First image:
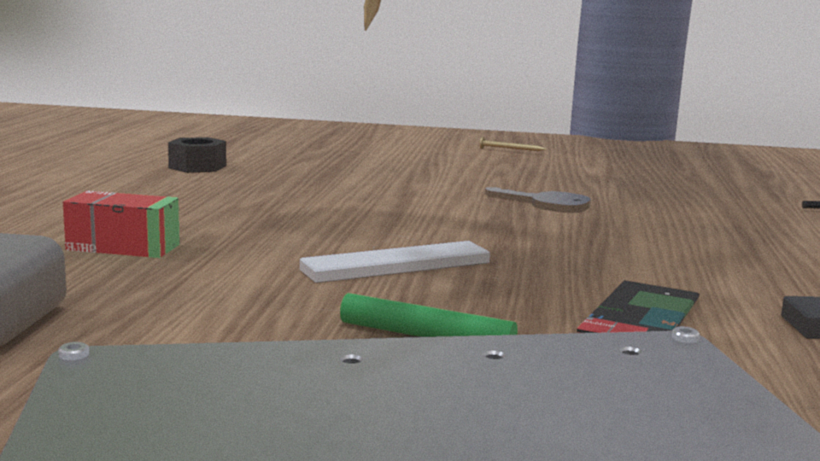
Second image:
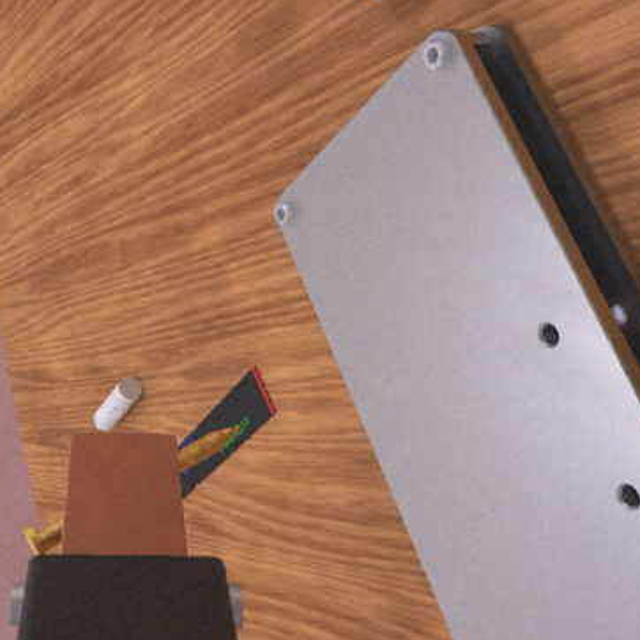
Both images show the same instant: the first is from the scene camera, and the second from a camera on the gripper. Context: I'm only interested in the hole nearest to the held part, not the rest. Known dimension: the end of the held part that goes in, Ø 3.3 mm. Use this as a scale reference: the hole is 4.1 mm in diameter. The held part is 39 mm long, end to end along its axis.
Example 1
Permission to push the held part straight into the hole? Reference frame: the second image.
No. Swing the held part's tail end 14.0 degrees toward the top of the picture and 11.0 degrees nearer to the camera, pivoting on its tip. Shift the held part 1.5 mm toward the top of the picture and 0.9 mm further from the camera. Then slide it straight in.

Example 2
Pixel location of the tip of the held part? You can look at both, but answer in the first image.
(365, 30)

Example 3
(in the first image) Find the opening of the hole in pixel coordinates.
(351, 359)

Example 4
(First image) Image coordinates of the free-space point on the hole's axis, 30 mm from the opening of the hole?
(354, 232)

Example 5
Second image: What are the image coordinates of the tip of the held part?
(239, 426)

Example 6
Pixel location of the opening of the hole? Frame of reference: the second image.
(548, 335)

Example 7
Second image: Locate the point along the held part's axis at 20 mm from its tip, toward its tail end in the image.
(138, 485)

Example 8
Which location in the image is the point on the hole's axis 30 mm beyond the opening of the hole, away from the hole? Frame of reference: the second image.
(433, 366)

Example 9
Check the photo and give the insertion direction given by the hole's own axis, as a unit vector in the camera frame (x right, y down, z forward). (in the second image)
[0.89, -0.17, 0.43]

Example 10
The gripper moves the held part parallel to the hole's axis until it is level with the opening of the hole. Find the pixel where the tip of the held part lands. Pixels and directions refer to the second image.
(554, 341)

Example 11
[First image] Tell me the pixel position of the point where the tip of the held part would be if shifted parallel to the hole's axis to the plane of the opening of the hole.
(358, 357)

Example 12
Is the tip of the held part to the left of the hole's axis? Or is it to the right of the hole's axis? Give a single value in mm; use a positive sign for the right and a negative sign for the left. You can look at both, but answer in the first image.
1.5

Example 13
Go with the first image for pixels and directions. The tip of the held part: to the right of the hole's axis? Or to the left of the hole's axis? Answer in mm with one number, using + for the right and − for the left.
1.5
